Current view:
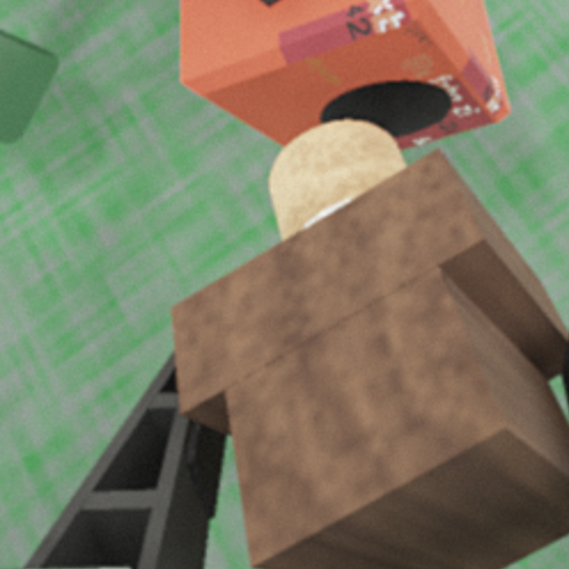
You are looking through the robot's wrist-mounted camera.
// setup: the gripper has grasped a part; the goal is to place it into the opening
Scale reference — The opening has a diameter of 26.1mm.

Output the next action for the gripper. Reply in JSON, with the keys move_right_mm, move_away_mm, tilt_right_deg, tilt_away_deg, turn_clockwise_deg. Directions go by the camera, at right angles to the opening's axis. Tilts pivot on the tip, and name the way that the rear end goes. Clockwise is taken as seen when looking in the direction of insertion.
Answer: {"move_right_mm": 10.7, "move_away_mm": 9.8, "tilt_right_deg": -11, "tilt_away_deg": 19, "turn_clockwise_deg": 0}
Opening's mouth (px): (386, 112)
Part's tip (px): (334, 167)
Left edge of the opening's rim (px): (319, 121)
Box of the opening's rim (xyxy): [319, 79, 452, 140]
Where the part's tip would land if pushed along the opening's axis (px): (326, 96)
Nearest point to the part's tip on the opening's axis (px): (396, 179)
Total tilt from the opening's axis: 22 deg
